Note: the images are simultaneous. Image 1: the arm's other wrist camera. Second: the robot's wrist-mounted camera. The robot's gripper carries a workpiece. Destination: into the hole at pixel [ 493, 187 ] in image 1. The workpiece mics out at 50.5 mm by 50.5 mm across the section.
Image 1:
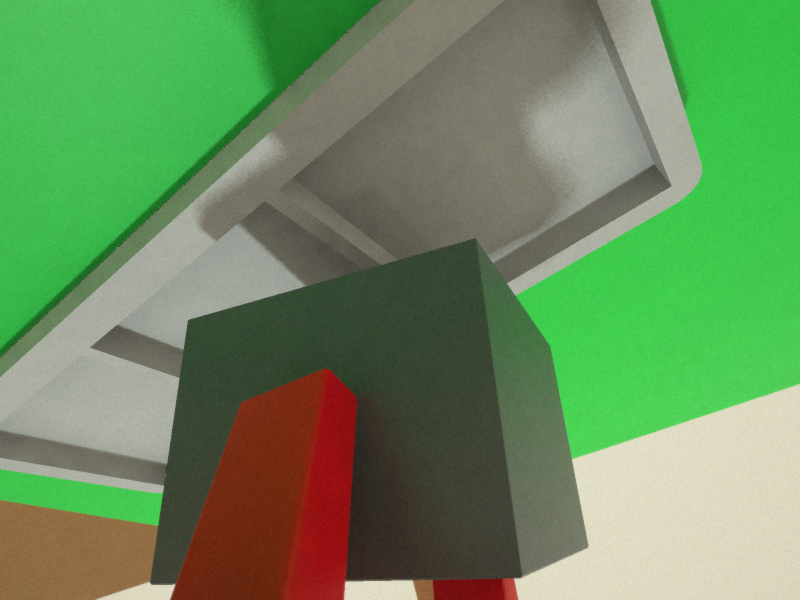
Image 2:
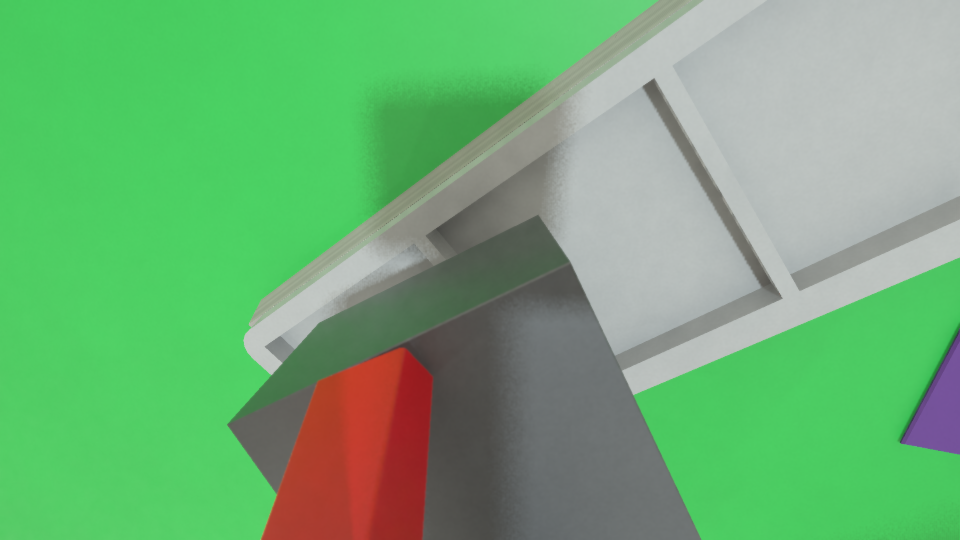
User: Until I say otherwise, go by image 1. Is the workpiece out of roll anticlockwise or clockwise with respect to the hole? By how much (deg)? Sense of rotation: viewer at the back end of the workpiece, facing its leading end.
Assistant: Clockwise, 10°
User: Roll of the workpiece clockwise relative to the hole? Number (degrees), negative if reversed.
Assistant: 10
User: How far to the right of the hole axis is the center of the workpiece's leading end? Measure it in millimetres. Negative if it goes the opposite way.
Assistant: -26.9
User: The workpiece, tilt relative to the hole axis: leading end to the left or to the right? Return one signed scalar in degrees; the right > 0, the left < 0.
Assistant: 11
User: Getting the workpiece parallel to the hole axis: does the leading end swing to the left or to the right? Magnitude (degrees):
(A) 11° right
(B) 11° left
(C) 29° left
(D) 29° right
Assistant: B
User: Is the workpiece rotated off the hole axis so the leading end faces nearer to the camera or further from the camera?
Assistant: Nearer
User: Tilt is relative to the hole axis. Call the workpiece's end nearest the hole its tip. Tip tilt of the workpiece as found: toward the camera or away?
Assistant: As found, the tip is tilted 12° toward the camera.
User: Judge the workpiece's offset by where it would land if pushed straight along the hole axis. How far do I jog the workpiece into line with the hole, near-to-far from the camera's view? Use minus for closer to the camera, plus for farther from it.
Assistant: -11.3 mm
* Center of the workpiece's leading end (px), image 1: (391, 333)
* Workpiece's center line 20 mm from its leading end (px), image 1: (396, 442)
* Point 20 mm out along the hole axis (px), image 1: (529, 263)
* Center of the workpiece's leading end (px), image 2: (481, 371)
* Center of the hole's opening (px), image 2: (405, 373)
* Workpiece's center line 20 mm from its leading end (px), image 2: (480, 423)
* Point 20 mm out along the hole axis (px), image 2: (382, 430)
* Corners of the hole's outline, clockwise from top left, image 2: (264, 346), (414, 243), (551, 402), (399, 470)
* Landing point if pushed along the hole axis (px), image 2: (490, 325)
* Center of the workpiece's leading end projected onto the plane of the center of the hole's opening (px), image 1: (377, 268)
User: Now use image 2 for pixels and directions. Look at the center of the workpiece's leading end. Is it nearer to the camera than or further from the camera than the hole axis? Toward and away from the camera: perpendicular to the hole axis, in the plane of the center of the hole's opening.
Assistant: Nearer
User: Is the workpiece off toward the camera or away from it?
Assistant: toward
